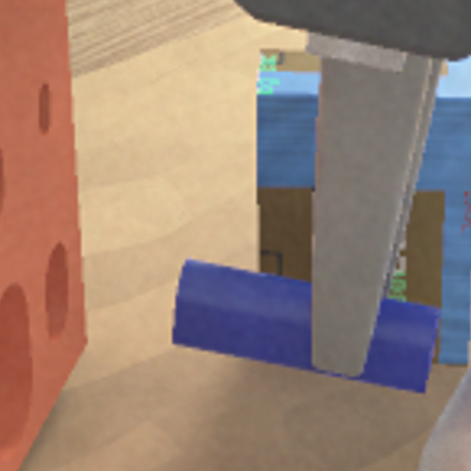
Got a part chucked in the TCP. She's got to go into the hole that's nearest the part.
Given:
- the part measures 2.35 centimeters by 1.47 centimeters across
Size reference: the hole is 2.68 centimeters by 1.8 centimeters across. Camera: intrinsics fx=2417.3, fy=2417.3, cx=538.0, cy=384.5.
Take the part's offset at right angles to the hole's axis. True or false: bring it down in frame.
True
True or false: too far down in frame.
False
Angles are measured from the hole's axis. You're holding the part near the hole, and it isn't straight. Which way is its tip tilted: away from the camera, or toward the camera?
toward
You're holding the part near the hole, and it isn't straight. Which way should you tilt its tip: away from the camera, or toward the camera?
away
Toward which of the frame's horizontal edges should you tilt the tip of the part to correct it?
Toward the bottom edge
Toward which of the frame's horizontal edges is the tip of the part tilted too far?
Toward the top edge
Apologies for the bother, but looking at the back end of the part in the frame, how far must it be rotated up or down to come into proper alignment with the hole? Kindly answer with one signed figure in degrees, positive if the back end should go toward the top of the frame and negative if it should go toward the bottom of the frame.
+4°
